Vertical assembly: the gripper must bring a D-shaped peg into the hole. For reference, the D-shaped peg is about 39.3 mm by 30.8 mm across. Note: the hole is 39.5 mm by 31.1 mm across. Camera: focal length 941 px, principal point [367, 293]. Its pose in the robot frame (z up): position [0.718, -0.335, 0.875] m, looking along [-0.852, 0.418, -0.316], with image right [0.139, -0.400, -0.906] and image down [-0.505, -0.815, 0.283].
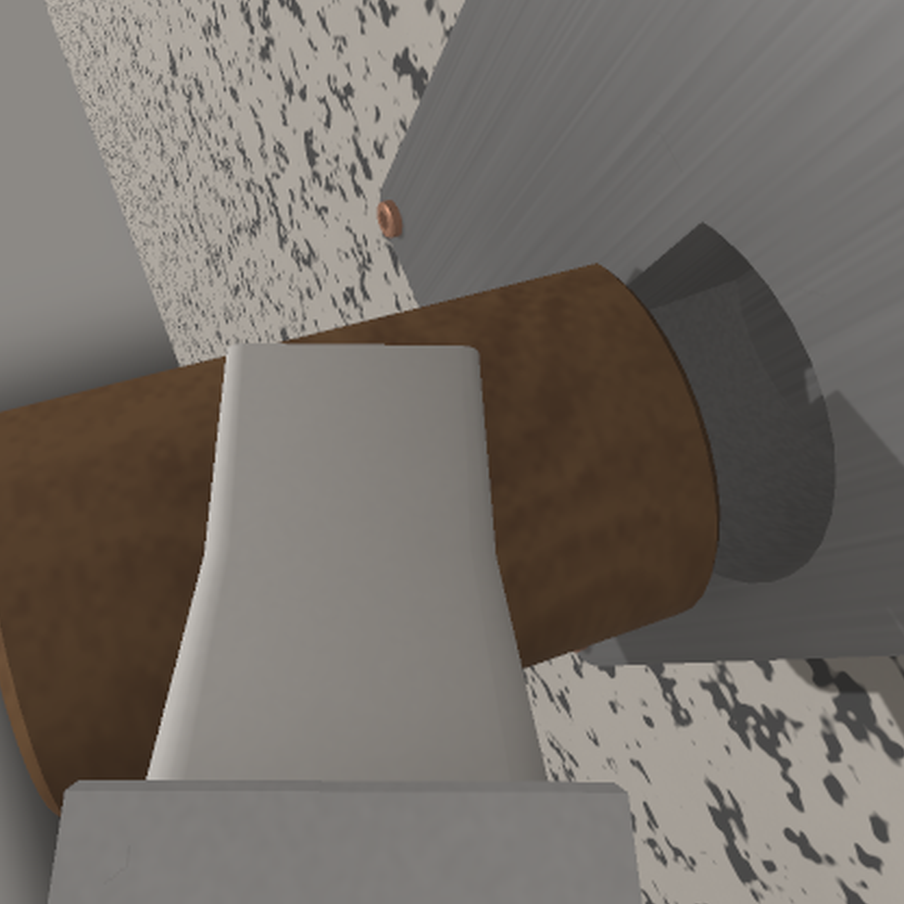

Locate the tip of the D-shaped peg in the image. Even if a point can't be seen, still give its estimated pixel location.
[612, 427]
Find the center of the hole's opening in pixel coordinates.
[671, 390]
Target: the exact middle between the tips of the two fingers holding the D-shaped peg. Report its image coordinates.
[351, 479]
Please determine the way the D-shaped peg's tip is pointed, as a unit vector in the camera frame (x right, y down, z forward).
[0.95, -0.23, 0.23]
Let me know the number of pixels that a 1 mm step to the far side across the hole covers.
5.7
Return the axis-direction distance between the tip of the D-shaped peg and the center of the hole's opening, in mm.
2.6 mm
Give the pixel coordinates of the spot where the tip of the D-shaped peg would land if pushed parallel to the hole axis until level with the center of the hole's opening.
[632, 419]
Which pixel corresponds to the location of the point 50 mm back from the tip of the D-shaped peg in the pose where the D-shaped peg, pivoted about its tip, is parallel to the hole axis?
[160, 607]
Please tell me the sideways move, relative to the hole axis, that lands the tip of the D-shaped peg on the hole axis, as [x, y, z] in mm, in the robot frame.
[9.3, -0.8, 0.0]
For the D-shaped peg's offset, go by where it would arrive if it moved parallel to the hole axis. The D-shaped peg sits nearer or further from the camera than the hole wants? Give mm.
Further, 9.2 mm.
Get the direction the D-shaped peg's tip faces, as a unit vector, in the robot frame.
[0.05, -0.10, -0.99]
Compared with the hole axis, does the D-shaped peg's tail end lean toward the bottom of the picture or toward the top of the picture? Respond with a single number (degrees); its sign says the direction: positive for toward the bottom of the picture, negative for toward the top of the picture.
-5
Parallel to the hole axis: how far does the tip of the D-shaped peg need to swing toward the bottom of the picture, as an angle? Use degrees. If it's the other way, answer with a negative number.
-5
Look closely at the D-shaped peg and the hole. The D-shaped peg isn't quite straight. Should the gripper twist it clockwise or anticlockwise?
clockwise
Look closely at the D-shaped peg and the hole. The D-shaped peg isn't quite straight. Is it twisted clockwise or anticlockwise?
anticlockwise
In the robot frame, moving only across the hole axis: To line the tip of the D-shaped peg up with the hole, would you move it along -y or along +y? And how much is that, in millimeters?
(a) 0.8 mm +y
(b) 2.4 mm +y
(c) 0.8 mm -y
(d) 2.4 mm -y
c
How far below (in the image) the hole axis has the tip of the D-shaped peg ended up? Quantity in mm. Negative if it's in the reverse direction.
1.3
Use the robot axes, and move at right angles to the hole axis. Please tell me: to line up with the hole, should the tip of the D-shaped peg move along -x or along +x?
+x
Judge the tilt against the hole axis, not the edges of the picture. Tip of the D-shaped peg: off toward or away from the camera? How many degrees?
Toward, 4°
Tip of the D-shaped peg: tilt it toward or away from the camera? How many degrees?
Away, 4°
